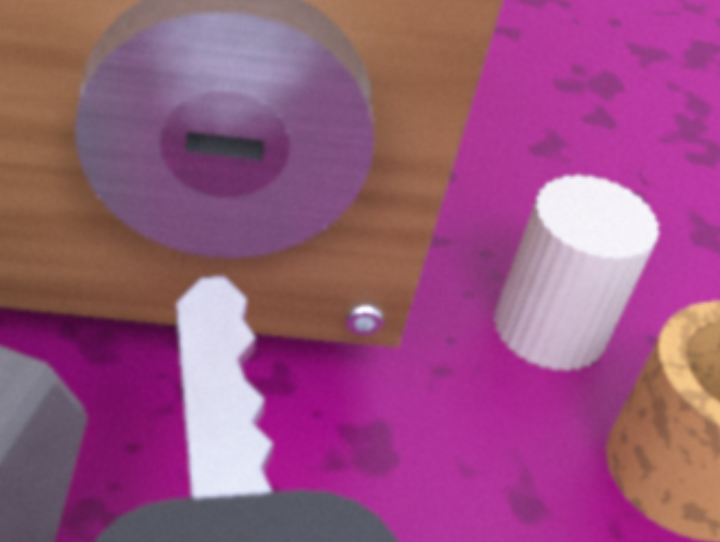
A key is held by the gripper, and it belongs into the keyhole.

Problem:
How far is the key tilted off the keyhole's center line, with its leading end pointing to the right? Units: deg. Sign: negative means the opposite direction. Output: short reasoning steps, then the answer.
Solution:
Leading end at x=213, y=284
20 mm back along its center line: x=230, y=447
If it were straight, that would be at x=204, y=440
The difference has a component of 26.5 px to the right
At about 11.33 px/mm, that's 26.5 / 11.33 = 2.3 mm
Its tail end leans asin(2.3 / 20) = 7° that way, so its leading end points to the left
Final answer: -7
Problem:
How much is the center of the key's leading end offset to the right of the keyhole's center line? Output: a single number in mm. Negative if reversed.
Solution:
-0.4
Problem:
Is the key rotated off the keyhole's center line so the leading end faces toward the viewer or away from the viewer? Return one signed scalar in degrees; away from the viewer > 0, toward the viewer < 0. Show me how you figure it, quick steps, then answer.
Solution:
If it were straight, the key would be seen about 43° from end-on
It's seen about 46° from end-on
Its tail end leans 46 - 43 = 3° away from the viewer, so its leading end points toward the viewer
Final answer: -3
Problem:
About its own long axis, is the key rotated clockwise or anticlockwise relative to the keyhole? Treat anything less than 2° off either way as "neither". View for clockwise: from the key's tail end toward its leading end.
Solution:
anticlockwise
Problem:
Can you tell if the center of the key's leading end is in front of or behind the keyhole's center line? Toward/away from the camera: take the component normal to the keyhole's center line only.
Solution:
behind
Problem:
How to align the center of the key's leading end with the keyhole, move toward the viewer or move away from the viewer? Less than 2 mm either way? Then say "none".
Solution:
toward
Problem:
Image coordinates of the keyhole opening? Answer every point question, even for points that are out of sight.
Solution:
x=225, y=145
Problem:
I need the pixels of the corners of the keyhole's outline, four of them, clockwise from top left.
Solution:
x=186, y=130, x=265, y=140, x=262, y=160, x=184, y=151
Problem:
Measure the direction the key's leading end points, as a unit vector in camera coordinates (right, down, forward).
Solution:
[-0.11, -0.79, 0.60]
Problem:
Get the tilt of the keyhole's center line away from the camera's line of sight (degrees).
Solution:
37°
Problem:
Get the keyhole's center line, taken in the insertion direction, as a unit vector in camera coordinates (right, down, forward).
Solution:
[0.01, -0.76, 0.65]
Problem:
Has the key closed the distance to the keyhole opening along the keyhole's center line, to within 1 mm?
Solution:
no
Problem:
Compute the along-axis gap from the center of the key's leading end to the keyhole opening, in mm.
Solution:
15.2 mm
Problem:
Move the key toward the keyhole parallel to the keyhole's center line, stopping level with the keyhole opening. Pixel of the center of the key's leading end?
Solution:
x=219, y=186
